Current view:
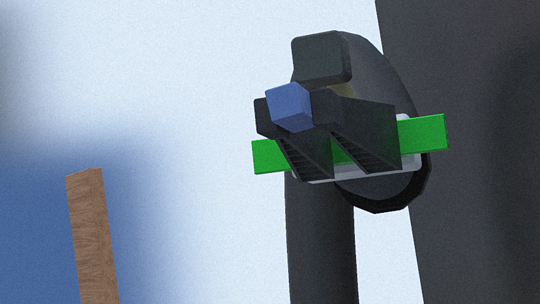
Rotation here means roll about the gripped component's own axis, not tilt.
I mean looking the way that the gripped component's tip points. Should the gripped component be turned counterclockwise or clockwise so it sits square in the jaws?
counterclockwise
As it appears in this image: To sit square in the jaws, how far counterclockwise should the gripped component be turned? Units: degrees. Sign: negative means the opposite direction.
-8
